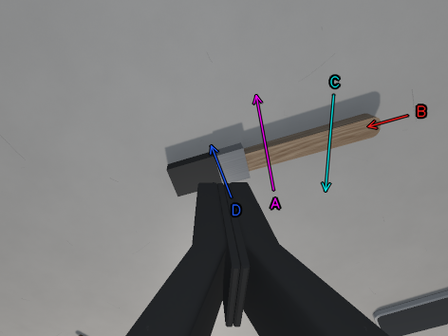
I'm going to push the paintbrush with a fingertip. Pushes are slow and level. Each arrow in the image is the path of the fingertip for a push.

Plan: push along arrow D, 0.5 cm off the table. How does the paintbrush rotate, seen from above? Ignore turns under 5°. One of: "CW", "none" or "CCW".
CW
